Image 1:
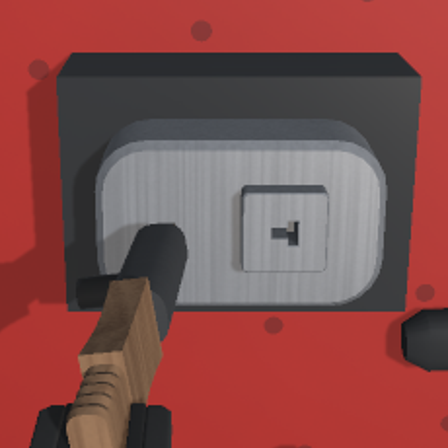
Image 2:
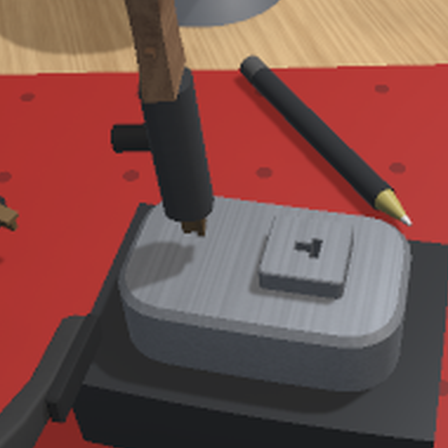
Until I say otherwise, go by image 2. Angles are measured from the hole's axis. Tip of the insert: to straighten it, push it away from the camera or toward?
Away
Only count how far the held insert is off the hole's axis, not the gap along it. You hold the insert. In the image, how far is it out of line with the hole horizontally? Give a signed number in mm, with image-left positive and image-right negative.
+25.5 mm
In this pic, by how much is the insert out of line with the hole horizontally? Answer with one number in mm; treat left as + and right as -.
+25.5 mm
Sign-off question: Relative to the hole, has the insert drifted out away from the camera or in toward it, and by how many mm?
Out away from the camera, 7.0 mm
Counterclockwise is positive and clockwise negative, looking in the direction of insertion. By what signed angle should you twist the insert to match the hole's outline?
-9°
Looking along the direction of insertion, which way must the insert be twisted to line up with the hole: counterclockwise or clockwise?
clockwise
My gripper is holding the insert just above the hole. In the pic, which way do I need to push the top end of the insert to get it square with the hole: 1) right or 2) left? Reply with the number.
1
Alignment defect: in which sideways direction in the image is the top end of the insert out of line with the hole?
Left
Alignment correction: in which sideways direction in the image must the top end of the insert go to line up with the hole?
Right
